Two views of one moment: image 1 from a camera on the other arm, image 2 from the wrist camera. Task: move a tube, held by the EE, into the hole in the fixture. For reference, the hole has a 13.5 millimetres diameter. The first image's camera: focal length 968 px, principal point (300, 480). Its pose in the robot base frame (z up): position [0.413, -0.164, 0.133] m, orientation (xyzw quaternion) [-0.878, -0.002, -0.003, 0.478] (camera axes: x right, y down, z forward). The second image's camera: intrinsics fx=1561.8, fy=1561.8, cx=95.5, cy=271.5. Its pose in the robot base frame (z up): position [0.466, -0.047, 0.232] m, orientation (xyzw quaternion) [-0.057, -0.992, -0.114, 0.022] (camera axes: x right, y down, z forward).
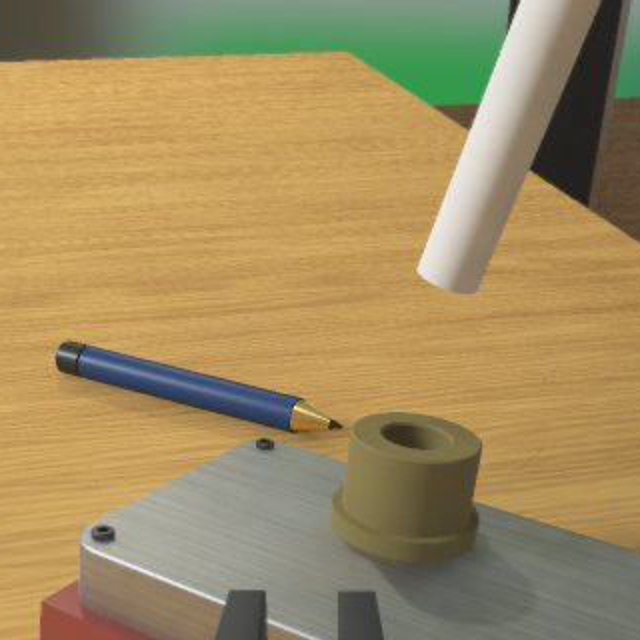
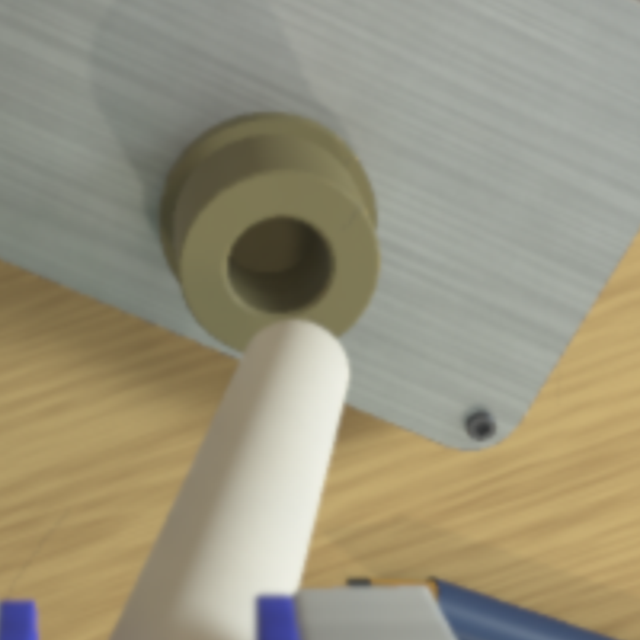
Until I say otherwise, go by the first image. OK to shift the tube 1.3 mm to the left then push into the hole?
No. Tilt the tube's rear end 13 deg to the left and 7 deg further from the camera, pivoting on its tip. Then make that move, and slide it straight in.
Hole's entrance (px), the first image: (416, 435)
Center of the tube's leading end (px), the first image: (447, 279)
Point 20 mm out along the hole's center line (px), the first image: (431, 337)
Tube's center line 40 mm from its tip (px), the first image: (538, 55)
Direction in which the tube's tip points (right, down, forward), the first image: [-0.29, 0.80, 0.53]
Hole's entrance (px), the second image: (279, 267)
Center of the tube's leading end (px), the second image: (294, 371)
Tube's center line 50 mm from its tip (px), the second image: (228, 559)
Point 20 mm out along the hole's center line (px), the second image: (295, 330)
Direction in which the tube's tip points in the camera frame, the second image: [0.23, -0.24, 0.94]
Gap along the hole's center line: 31.1 mm
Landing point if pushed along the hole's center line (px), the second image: (269, 267)
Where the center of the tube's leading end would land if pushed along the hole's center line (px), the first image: (423, 436)
